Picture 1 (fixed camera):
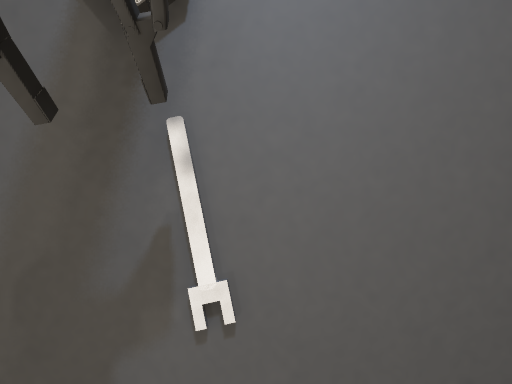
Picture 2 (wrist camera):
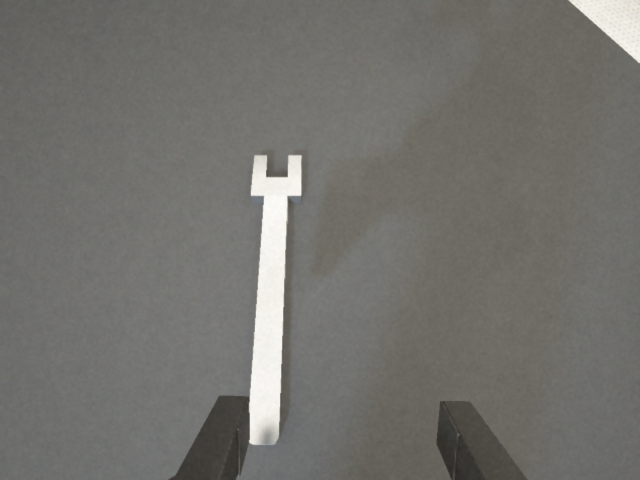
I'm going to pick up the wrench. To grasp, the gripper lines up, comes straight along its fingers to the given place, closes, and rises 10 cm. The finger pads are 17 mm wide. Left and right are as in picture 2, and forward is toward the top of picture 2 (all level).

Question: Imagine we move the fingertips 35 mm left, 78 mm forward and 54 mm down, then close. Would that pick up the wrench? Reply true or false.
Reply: true

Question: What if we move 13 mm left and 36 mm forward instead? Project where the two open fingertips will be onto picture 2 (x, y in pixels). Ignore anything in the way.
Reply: [224, 317] and [390, 321]

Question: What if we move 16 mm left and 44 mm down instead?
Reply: [229, 426] and [374, 430]

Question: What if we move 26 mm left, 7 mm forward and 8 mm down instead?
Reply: [185, 398] and [360, 402]

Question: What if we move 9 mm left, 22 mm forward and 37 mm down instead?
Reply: [245, 372] and [388, 375]

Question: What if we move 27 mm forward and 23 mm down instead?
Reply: [263, 354] and [413, 358]

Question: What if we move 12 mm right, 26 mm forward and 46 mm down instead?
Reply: [292, 367] and [427, 370]

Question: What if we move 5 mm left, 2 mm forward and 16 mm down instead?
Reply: [243, 415] and [412, 419]

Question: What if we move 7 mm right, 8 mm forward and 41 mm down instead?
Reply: [279, 406] and [424, 409]
